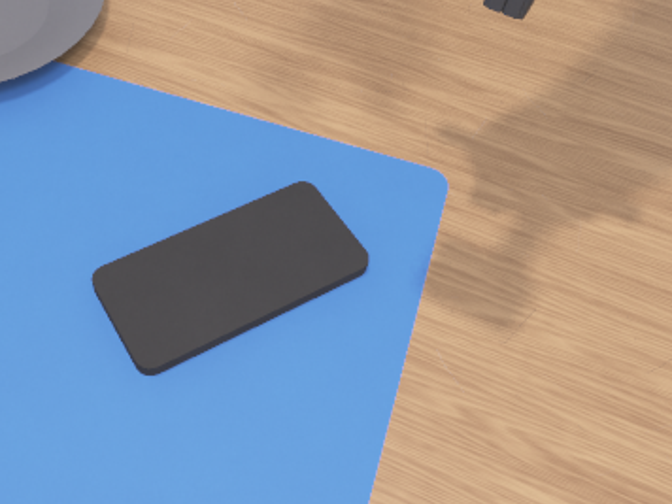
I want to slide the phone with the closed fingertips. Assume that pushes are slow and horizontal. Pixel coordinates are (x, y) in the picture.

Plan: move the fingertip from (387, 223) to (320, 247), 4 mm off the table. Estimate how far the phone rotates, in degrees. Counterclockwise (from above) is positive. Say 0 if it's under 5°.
0
